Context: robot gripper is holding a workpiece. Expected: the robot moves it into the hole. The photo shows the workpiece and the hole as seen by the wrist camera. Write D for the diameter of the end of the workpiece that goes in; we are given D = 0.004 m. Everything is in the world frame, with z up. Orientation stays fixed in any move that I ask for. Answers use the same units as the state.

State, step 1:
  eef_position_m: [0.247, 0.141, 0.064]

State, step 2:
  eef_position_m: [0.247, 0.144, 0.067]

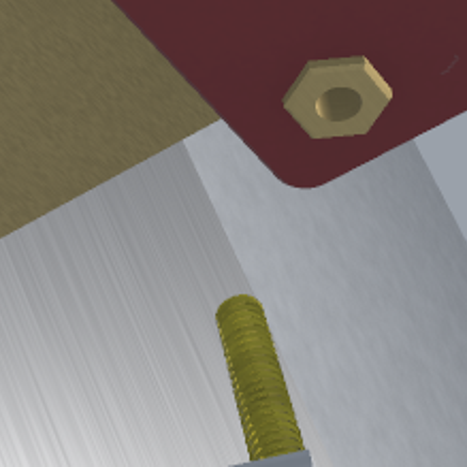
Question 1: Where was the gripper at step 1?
[0.247, 0.141, 0.064]
